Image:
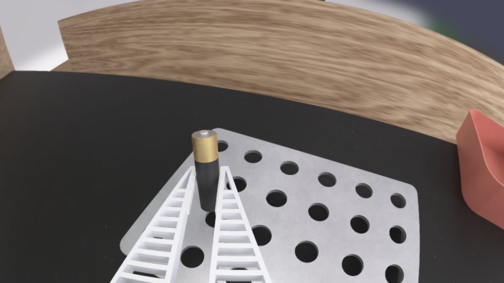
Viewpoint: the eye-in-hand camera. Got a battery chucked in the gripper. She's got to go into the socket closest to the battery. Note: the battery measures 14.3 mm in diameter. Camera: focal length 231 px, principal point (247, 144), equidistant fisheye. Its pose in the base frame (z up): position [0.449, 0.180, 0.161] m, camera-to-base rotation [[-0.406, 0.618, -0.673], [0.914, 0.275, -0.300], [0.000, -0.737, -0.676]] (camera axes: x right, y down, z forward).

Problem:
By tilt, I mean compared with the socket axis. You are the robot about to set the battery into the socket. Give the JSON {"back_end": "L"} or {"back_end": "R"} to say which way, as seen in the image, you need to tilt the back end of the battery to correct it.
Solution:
{"back_end": "L"}

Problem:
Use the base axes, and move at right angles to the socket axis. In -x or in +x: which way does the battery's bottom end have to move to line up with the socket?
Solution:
+x
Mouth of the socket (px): (215, 217)

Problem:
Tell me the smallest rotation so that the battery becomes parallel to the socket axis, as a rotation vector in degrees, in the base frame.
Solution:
[-9, 18, 0]

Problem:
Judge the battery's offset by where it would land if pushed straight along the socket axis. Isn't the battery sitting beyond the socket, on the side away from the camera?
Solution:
Yes

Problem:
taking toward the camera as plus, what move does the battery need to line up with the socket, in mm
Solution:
+3.8 mm
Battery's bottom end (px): (211, 205)

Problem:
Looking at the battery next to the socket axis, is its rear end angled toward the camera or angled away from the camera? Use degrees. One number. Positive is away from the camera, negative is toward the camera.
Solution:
20
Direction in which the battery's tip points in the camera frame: [0.01, 0.92, 0.38]
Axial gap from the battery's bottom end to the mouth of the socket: 1.02 cm
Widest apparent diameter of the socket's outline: 23 px
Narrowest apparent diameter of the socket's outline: 19 px
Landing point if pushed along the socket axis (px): (213, 213)
